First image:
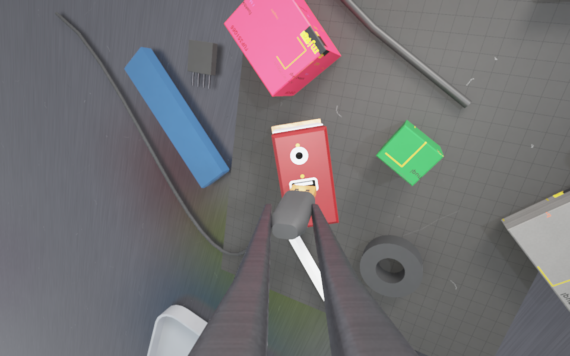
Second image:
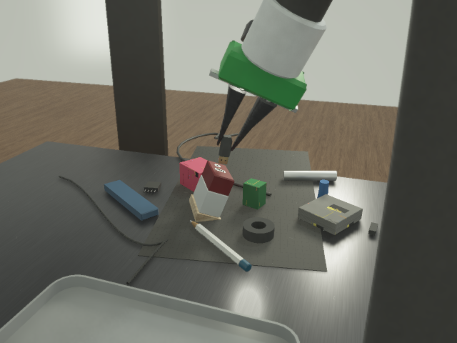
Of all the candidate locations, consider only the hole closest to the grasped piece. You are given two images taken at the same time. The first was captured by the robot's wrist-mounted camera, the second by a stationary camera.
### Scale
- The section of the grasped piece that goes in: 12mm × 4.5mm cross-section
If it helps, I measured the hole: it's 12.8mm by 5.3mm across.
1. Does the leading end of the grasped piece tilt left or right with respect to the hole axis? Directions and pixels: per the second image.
Right
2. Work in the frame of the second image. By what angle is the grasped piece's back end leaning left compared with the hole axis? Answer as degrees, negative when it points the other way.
11
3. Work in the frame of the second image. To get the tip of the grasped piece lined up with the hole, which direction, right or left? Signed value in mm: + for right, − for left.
0
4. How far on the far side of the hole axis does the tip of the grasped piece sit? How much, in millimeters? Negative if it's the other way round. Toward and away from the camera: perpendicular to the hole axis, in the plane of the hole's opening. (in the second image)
1
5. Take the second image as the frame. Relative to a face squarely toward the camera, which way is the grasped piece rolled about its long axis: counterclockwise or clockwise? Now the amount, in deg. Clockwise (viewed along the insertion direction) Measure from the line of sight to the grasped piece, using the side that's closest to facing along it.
Unclear from this view: somewhere between 6 deg clockwise and 46 deg counterclockwise. A closer look or another angle would help.
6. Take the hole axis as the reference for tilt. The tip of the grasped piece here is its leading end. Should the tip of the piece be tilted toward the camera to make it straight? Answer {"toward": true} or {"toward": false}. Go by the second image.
{"toward": true}
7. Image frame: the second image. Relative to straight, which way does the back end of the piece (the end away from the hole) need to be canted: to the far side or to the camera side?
Far side
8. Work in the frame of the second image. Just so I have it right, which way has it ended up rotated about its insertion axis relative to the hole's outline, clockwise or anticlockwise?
Clockwise
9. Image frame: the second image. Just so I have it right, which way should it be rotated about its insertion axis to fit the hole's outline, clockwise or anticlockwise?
Anticlockwise
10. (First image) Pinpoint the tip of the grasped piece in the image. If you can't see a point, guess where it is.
(304, 189)
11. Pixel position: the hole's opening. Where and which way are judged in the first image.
(303, 186)
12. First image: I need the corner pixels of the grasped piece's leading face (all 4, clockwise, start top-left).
(292, 184), (316, 186), (316, 194), (292, 192)
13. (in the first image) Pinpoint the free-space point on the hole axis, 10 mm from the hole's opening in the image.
(304, 190)
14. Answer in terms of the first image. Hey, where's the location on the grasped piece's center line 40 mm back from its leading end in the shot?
(284, 231)
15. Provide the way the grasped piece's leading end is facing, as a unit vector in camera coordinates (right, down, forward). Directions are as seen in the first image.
[0.26, -0.39, 0.88]
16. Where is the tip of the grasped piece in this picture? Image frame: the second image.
(222, 163)
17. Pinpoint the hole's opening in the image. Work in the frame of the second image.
(220, 170)
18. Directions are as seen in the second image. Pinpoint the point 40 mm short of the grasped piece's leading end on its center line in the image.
(227, 136)
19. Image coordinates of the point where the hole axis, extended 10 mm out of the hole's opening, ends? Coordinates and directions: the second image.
(222, 163)
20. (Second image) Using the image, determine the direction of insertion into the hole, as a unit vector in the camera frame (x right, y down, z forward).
[-0.37, 0.88, 0.30]
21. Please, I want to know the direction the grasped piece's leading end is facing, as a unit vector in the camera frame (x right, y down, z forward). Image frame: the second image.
[-0.14, 0.85, 0.50]
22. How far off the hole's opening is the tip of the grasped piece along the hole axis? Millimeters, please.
10 mm
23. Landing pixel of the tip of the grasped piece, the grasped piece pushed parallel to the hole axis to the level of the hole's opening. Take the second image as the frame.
(219, 170)
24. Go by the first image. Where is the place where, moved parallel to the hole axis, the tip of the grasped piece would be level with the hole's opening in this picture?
(303, 184)
